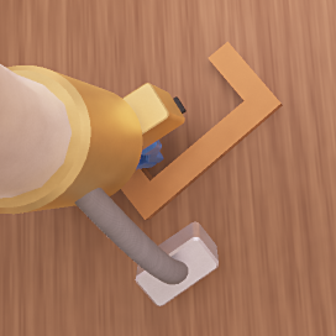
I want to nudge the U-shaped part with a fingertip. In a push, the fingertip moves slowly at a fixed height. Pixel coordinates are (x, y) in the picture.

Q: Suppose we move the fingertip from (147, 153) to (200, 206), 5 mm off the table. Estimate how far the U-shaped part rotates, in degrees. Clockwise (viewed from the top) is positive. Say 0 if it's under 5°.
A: -32
